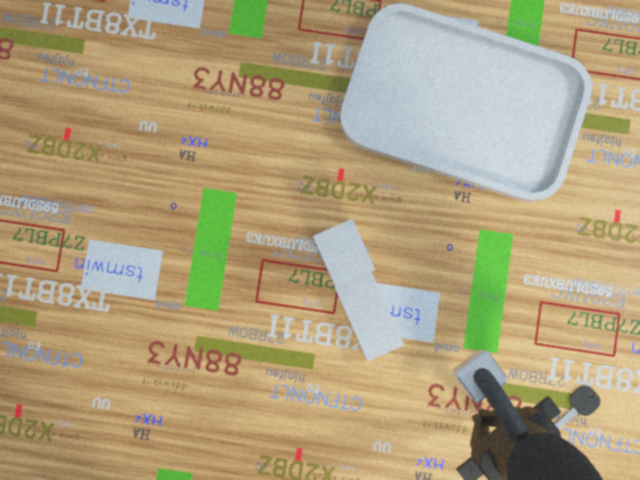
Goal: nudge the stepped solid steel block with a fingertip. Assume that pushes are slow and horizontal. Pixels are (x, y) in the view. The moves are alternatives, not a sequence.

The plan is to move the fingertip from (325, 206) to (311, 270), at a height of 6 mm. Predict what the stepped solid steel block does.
It slides, and turns counterclockwise by about 25° (seen from above).

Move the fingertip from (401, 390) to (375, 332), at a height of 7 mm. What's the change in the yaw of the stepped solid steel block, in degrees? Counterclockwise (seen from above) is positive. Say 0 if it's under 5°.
0

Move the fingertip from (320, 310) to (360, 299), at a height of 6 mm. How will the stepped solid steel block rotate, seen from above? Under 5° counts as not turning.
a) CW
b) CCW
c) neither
b

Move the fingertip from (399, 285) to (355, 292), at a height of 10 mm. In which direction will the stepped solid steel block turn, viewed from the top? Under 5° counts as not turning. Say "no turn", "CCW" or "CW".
CW

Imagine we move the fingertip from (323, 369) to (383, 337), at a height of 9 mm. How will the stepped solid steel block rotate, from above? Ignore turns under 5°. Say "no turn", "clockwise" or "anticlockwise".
anticlockwise

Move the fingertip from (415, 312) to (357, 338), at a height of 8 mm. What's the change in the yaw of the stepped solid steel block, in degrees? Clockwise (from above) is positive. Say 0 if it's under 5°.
32
